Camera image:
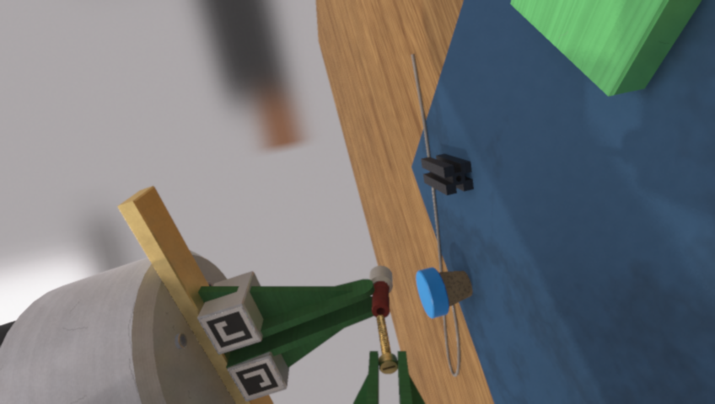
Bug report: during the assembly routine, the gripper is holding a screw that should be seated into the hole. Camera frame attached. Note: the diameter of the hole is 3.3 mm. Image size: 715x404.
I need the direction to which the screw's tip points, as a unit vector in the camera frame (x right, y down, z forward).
[-0.06, -0.39, 0.92]
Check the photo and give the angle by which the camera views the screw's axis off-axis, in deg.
40
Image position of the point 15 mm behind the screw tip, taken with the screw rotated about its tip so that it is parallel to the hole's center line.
[380, 350]
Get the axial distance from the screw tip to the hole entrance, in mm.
4.4
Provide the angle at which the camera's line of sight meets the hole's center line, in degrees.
39
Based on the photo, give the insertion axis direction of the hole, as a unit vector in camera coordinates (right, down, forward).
[0.05, -0.39, 0.92]
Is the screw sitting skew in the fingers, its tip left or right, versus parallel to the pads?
Left
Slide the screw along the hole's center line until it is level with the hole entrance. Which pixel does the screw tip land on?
[380, 309]
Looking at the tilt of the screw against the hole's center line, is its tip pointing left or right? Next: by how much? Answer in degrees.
6° left
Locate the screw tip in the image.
[380, 318]
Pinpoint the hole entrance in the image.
[380, 311]
